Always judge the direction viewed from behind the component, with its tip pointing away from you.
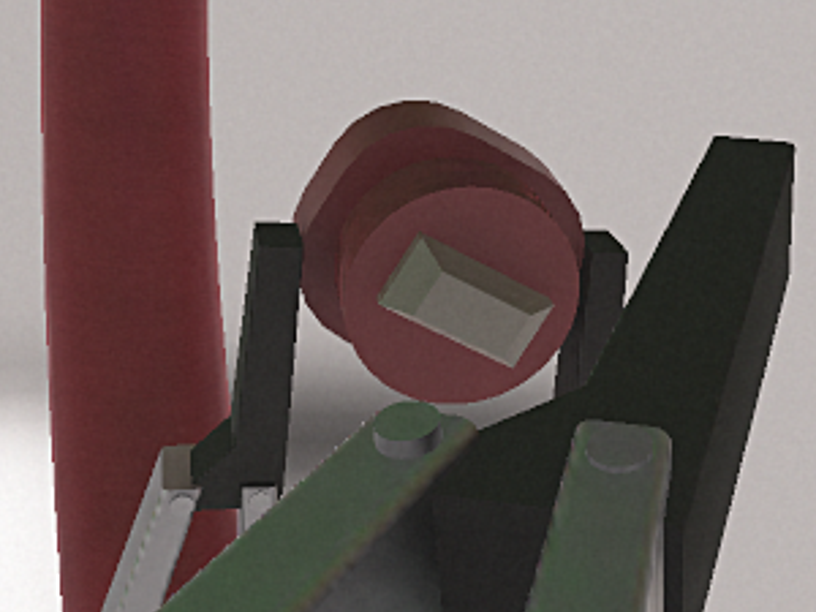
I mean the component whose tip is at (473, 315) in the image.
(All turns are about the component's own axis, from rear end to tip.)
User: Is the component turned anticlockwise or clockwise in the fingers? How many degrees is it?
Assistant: 26.3° anticlockwise
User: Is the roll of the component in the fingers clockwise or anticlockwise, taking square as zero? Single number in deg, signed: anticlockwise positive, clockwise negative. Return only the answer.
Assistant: 26.3
